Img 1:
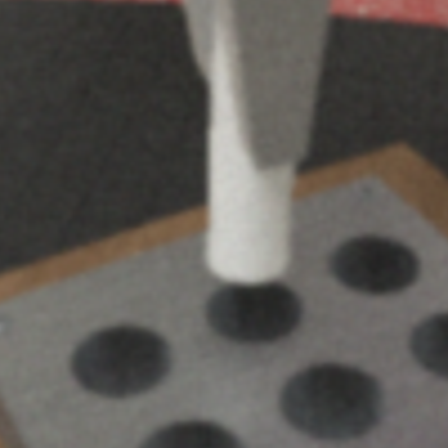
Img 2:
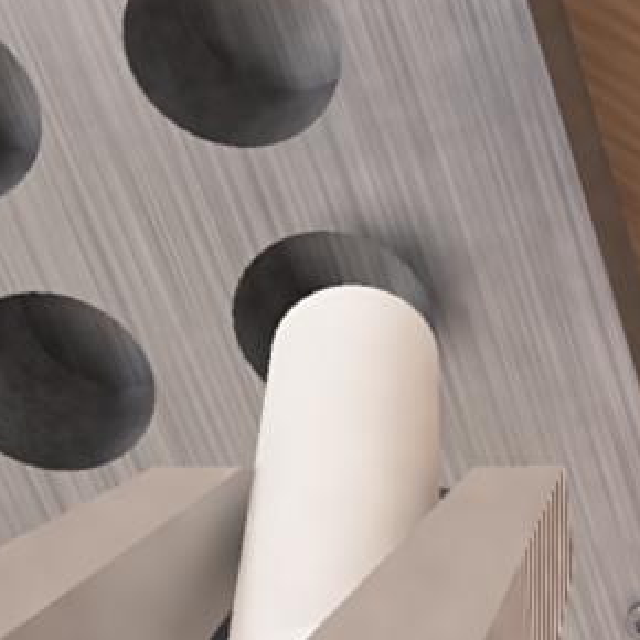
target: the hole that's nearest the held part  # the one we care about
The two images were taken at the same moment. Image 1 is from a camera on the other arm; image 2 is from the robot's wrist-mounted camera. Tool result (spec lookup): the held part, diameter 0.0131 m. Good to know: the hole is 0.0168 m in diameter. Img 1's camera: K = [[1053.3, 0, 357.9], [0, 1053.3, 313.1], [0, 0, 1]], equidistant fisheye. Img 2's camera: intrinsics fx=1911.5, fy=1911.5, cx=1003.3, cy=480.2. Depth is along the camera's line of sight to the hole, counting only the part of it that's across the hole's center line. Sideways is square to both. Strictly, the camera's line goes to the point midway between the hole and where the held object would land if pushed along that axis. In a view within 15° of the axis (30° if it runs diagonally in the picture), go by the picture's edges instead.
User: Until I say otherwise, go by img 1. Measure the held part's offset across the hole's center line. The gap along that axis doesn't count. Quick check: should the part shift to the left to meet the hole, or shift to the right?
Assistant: It should shift to the right.
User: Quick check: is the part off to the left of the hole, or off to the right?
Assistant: It's off to the left.
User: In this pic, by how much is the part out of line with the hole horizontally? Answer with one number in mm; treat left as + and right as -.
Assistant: +0.9 mm
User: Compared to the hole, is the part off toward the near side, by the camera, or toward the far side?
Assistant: Toward the far side, 3.0 mm.
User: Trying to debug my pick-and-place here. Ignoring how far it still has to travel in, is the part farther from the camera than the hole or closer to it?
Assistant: Farther
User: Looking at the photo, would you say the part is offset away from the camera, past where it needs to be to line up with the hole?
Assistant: Yes
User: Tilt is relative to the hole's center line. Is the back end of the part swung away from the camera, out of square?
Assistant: Yes
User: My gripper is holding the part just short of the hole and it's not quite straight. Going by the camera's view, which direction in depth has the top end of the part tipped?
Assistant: Away from the camera
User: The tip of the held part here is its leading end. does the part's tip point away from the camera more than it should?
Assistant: no
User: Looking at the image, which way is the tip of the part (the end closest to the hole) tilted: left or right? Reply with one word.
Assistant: left
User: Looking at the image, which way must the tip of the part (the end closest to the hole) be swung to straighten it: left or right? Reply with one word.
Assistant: right
